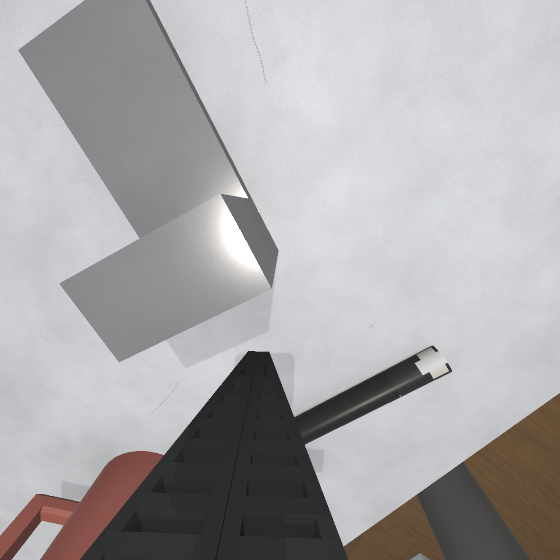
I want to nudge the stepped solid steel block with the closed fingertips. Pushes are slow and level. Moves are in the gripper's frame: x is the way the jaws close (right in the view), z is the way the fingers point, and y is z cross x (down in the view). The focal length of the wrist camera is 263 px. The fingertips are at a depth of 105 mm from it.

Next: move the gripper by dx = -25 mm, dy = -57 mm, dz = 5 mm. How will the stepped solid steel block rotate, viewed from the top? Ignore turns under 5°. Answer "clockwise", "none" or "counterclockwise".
counterclockwise

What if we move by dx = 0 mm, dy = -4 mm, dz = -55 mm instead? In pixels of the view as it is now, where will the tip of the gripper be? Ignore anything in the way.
(231, 538)

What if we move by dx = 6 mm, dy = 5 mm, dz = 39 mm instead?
(276, 328)
